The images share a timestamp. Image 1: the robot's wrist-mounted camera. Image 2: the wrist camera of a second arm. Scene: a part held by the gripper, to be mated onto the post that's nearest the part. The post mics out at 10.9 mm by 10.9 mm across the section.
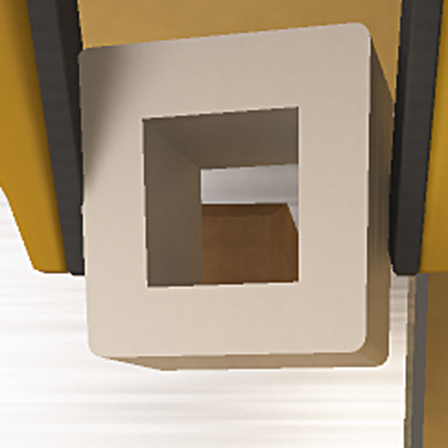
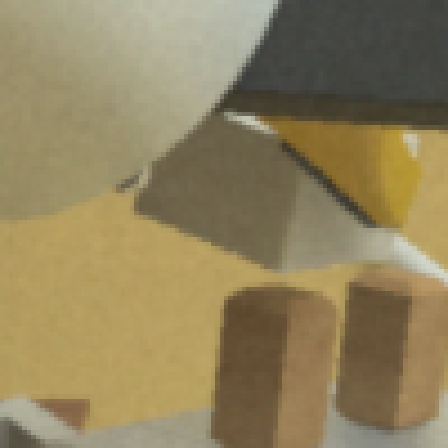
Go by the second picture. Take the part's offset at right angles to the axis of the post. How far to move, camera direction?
2.3 mm toward the camera.
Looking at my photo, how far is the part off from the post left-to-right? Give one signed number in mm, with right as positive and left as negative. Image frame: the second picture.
-3.4 mm
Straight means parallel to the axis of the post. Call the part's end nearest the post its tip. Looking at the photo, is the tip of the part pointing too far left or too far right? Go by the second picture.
It's pointing too far left.
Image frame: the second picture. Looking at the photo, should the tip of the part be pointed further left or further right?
It should be pointed further right.
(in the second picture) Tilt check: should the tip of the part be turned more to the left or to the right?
right
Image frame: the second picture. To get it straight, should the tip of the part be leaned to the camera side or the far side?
Lean it 5° to the camera side.
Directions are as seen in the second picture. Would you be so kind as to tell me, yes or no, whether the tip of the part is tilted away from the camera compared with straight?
Yes
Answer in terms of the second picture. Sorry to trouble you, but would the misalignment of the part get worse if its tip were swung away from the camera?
Yes
